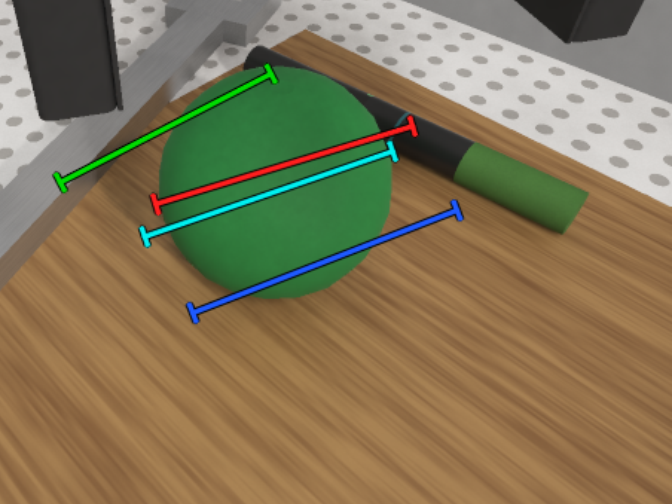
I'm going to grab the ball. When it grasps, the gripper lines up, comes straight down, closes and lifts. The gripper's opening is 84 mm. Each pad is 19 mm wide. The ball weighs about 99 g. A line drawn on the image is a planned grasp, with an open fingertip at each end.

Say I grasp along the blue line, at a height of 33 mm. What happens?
It slips out as the fingers close.
